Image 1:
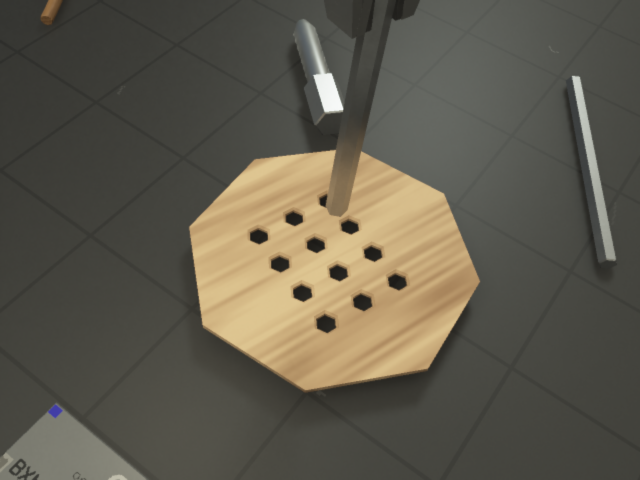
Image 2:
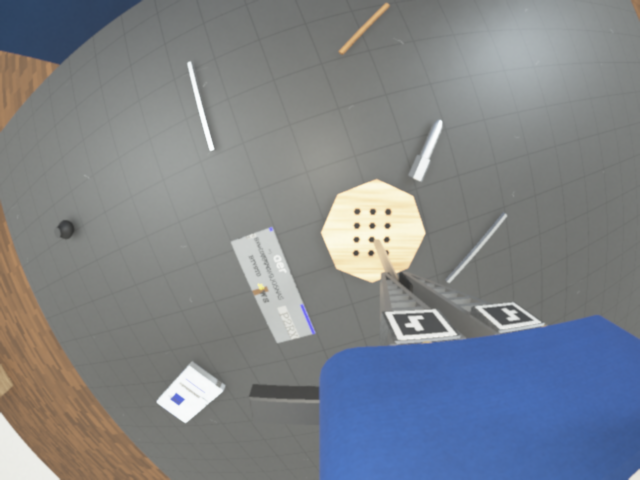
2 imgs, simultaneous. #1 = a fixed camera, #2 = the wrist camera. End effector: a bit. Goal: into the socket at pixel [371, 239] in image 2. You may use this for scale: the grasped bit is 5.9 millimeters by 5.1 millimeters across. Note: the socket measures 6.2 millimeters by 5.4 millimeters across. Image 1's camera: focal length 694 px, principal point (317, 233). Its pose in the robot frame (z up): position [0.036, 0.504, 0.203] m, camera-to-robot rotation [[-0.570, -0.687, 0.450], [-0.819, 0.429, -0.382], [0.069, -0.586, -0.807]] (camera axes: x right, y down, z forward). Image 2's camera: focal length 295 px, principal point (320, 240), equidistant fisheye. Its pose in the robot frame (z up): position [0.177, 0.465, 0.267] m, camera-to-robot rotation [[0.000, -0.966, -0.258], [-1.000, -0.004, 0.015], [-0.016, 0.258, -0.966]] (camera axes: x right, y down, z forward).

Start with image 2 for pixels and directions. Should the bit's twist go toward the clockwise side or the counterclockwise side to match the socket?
clockwise
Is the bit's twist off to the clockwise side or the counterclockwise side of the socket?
counterclockwise
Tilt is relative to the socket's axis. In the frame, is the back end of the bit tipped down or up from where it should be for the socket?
down
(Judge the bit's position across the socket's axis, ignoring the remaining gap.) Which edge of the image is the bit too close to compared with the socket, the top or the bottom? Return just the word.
top
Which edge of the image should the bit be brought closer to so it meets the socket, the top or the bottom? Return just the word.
bottom
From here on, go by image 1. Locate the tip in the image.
(336, 208)
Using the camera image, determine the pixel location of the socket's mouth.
(338, 271)
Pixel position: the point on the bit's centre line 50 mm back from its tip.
(364, 71)
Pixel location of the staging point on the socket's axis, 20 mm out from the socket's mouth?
(345, 230)
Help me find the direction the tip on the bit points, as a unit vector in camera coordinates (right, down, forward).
[-0.09, 0.53, 0.84]
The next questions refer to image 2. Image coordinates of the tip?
(377, 242)
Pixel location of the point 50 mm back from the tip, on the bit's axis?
(389, 270)
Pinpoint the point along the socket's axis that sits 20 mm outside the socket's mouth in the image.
(375, 246)
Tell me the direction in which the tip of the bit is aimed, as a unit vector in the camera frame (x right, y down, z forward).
[0.03, -0.32, 0.95]
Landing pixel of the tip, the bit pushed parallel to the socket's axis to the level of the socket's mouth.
(371, 234)
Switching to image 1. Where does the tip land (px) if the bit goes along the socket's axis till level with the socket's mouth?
(328, 259)
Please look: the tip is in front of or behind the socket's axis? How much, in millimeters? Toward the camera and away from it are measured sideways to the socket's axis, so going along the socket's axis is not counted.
behind, 3 mm
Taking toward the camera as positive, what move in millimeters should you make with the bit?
3 mm
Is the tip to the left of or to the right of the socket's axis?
left
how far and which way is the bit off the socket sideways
3 mm left
